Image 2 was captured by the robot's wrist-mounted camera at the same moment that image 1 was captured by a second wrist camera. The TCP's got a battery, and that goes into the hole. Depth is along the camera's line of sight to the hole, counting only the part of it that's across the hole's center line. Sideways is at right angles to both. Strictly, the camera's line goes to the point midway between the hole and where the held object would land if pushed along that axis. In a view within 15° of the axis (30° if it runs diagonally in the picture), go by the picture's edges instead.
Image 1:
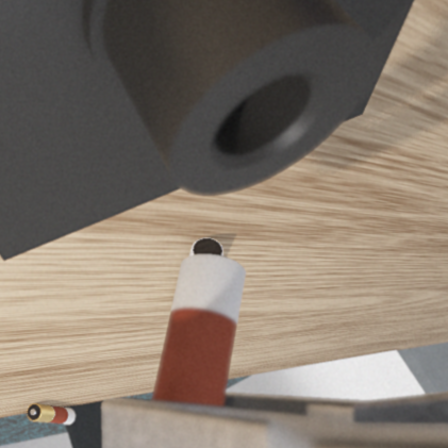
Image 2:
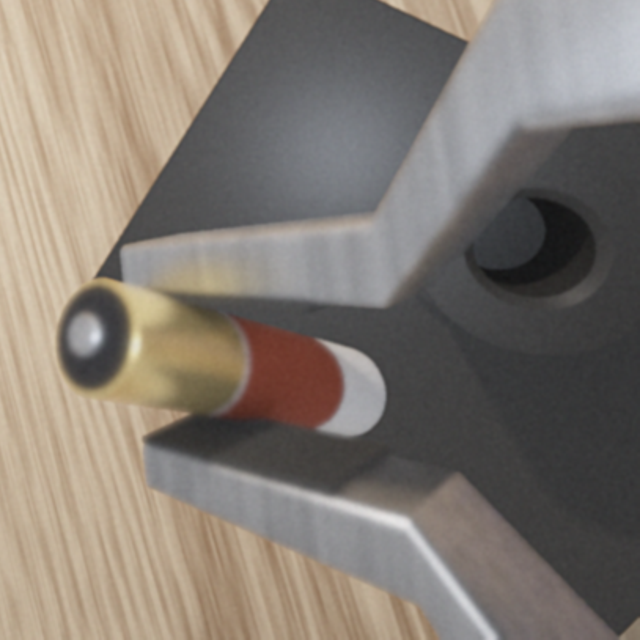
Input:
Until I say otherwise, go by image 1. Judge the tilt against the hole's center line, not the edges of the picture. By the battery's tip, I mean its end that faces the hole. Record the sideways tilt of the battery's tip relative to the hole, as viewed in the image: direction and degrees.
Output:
Right, 31.4°

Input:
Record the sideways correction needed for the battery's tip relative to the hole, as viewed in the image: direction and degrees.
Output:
Left, 31.4°

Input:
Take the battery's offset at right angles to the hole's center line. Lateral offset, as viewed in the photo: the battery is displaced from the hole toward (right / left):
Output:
Left

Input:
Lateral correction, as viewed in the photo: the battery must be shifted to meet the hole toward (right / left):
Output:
Right

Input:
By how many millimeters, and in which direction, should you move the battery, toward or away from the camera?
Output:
22.7 mm toward the camera

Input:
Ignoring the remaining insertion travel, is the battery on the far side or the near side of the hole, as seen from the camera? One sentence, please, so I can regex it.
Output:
It is on the far side.
